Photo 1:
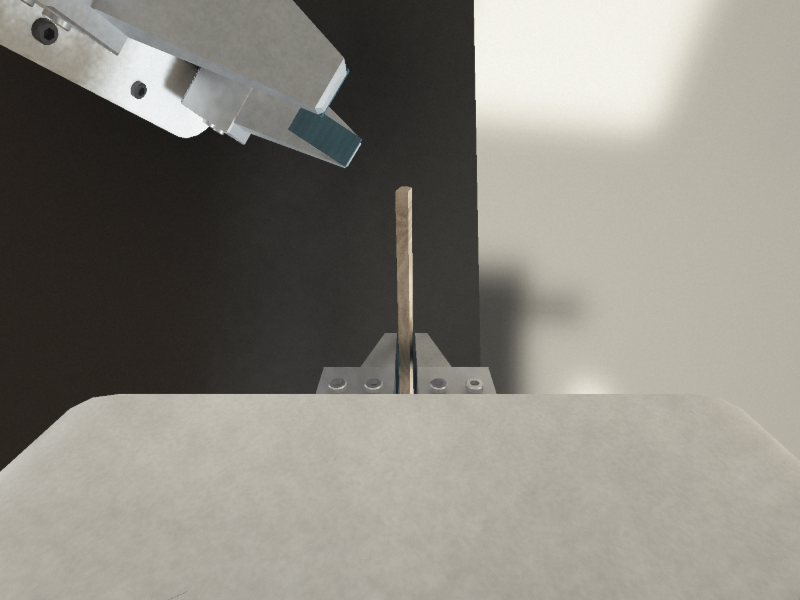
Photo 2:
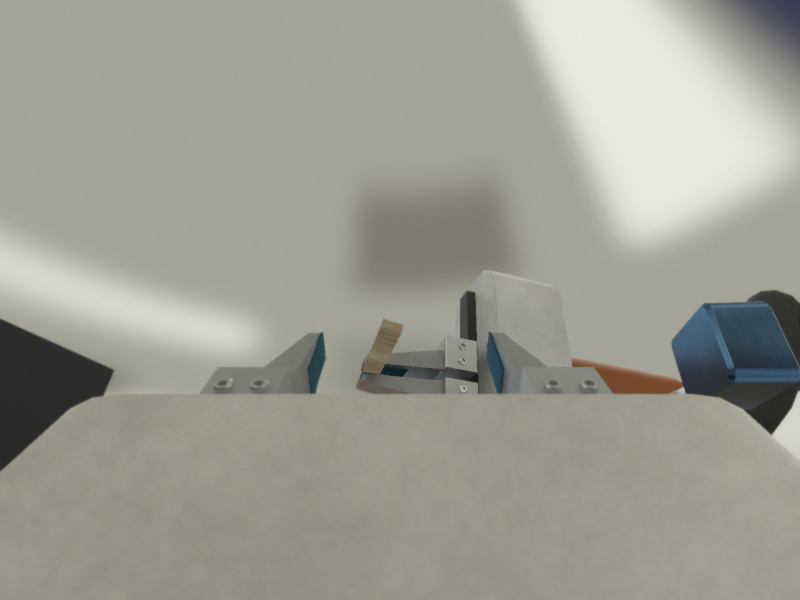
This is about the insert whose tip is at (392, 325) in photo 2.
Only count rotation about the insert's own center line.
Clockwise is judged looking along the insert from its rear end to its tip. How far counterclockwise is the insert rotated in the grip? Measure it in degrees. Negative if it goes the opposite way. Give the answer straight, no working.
+8
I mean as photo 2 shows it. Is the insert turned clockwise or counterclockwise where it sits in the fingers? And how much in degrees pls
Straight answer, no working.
8° clockwise
